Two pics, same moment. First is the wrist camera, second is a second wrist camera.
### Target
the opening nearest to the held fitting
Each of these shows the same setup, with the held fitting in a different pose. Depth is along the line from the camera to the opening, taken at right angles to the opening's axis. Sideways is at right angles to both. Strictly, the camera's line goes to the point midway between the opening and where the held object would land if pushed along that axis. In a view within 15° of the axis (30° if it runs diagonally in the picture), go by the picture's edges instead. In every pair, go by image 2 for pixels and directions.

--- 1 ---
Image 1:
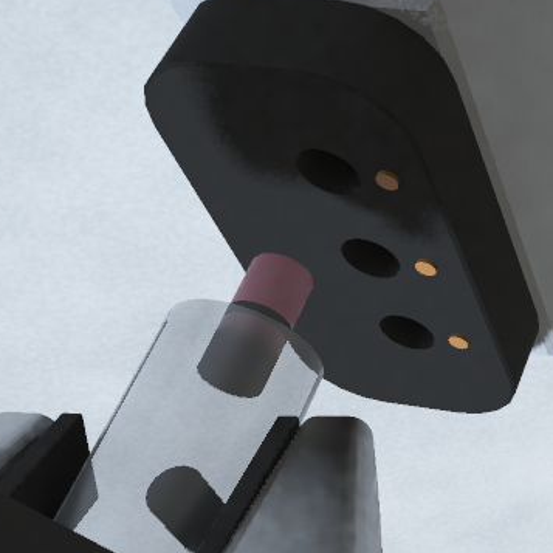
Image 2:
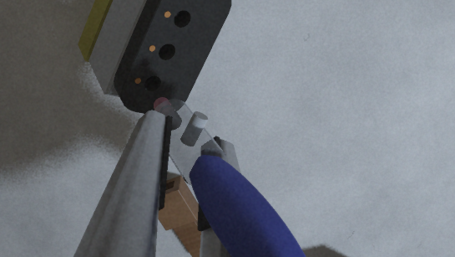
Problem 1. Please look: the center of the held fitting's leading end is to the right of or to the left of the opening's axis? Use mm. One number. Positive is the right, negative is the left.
-1.5
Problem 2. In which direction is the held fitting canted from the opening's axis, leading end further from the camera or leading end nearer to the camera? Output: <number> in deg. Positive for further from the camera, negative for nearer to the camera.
1
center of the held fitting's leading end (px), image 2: (160, 104)
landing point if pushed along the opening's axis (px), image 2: (148, 85)
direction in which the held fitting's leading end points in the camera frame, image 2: [-0.47, -0.40, 0.79]

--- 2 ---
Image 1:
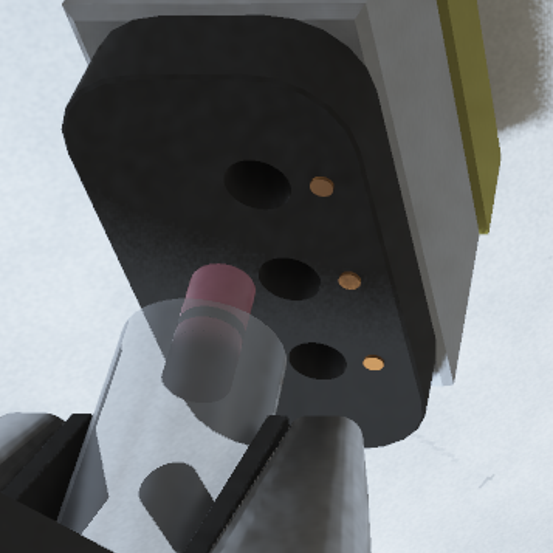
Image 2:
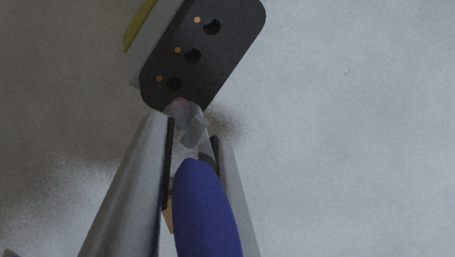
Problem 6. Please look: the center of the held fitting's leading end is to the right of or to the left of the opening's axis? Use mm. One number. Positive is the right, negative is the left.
0.3
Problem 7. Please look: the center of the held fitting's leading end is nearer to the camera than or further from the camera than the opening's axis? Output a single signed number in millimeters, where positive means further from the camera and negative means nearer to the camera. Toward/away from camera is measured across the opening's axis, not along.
-0.2
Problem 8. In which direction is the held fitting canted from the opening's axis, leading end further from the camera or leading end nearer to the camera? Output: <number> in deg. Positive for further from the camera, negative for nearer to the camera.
2
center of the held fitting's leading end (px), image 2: (179, 104)
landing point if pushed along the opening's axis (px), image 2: (174, 83)
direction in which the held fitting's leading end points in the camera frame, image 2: [-0.19, -0.41, 0.89]

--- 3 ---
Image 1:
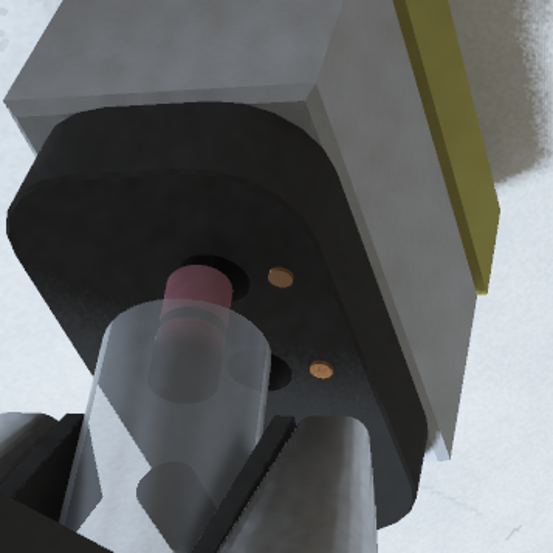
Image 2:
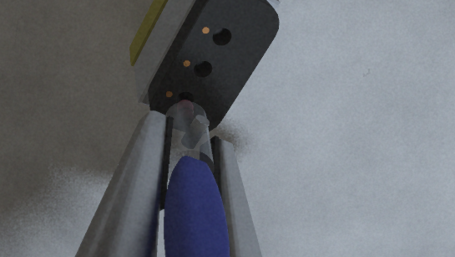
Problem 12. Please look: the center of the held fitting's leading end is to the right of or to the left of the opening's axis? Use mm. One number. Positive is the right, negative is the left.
-0.6
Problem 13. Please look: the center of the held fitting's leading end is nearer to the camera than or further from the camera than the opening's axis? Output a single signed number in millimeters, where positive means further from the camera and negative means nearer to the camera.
1.1
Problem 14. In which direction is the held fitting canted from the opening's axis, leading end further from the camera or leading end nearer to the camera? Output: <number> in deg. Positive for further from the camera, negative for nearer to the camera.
5
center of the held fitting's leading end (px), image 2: (184, 106)
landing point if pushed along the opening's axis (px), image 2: (183, 102)
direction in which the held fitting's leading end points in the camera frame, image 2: [-0.12, -0.37, 0.92]

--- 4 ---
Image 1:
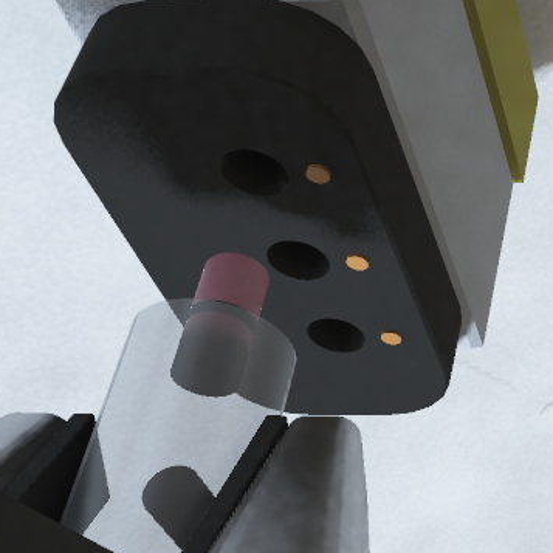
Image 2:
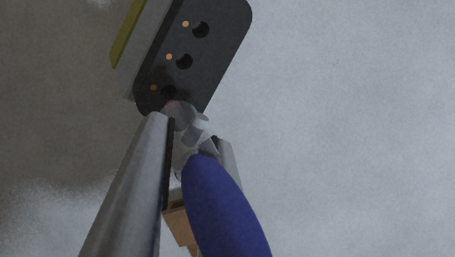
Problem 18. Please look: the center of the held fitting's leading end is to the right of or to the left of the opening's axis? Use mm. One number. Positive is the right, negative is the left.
-0.8
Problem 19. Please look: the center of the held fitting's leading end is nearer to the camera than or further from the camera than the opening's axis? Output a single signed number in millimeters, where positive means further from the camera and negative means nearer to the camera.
-1.2
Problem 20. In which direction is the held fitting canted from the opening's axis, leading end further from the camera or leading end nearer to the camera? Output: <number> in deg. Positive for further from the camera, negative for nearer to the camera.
1
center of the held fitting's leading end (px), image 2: (172, 106)
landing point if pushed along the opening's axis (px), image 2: (165, 90)
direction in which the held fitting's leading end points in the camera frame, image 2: [-0.31, -0.36, 0.88]
